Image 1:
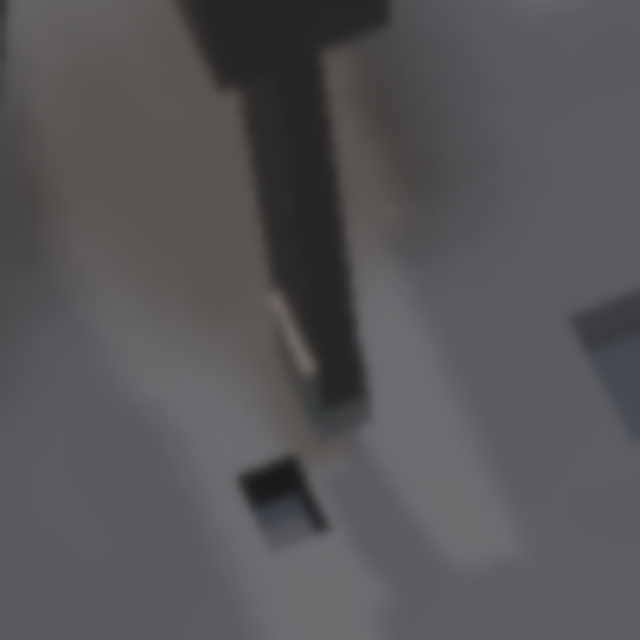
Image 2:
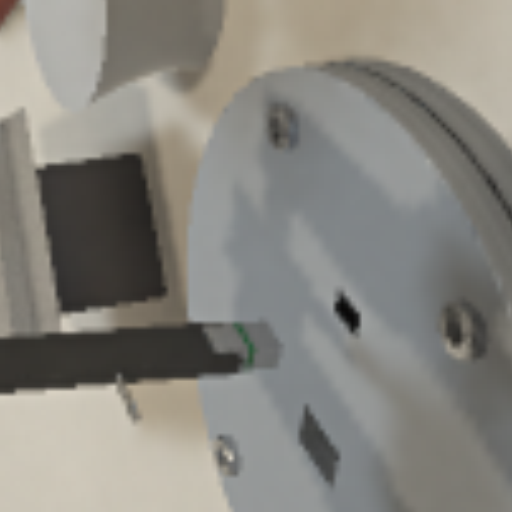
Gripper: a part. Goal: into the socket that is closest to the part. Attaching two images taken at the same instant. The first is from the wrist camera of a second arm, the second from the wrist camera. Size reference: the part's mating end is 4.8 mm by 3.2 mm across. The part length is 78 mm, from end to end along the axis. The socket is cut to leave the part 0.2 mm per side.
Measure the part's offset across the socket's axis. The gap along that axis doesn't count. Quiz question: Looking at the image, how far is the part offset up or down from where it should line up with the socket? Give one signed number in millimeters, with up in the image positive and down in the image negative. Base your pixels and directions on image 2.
-2.0 mm

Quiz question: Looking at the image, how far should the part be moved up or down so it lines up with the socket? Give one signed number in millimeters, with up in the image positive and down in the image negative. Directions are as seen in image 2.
+2.0 mm

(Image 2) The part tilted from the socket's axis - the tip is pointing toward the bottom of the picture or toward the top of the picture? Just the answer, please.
Down

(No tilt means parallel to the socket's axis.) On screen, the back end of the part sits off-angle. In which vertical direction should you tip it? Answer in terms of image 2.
Down

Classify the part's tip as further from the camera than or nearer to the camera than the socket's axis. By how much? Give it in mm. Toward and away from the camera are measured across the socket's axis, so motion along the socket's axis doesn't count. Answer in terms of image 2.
Further, 2.1 mm

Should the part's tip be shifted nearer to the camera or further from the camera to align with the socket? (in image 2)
Nearer
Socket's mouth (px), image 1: (283, 502)
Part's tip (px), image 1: (327, 396)
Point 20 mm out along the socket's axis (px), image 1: (268, 311)
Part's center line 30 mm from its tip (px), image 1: (284, 109)
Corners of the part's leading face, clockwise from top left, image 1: (282, 370), (337, 347), (373, 422), (318, 445)
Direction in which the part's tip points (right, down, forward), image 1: [0.02, 0.31, 0.95]
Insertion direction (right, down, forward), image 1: [-0.02, 0.38, 0.92]
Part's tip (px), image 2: (272, 344)
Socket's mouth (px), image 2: (347, 312)
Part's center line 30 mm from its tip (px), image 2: (36, 362)
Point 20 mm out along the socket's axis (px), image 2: (197, 339)
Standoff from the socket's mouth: 9.6 mm
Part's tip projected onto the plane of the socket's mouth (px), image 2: (343, 331)
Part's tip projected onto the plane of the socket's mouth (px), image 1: (332, 484)

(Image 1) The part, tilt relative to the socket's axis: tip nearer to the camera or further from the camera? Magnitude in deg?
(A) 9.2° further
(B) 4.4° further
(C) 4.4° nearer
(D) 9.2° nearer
B

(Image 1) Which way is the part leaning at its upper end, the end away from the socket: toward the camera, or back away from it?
Toward the camera
